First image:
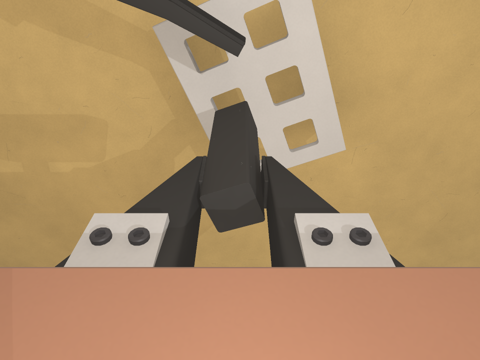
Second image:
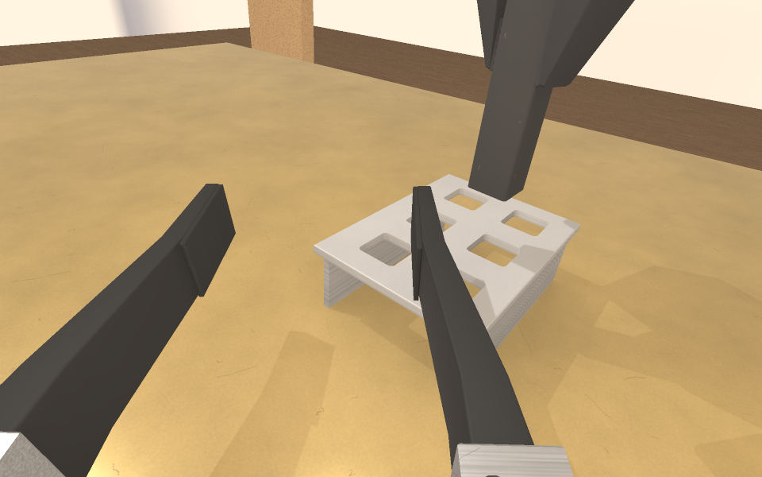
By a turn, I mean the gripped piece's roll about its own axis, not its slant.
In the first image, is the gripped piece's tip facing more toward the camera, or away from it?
away
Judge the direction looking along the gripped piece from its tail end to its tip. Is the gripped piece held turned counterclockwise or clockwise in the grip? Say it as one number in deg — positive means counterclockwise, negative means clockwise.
20
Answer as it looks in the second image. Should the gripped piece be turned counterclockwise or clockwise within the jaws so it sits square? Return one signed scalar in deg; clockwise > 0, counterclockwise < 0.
20
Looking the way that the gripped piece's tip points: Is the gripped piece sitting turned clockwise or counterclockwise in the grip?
counterclockwise
